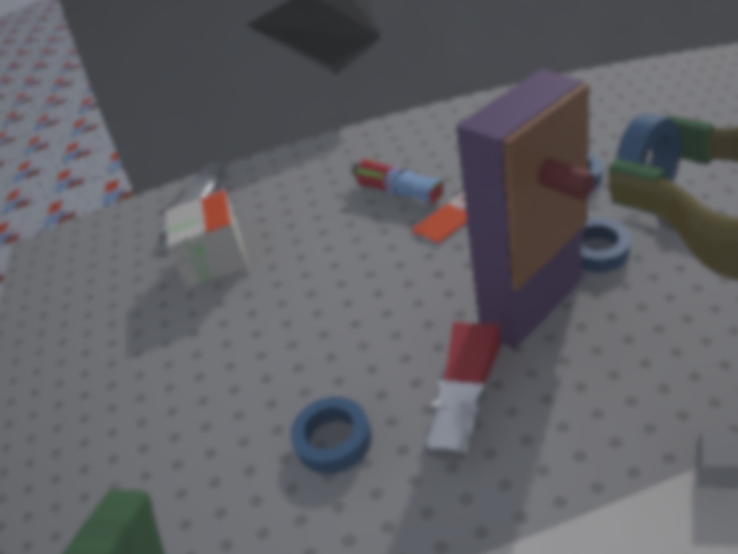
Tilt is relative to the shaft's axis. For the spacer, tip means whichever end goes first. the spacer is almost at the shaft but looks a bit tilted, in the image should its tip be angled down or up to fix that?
its tip should be angled up.
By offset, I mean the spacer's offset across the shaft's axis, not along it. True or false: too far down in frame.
False
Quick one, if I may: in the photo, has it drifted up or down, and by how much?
Up, 15.9 mm
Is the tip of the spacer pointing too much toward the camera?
No
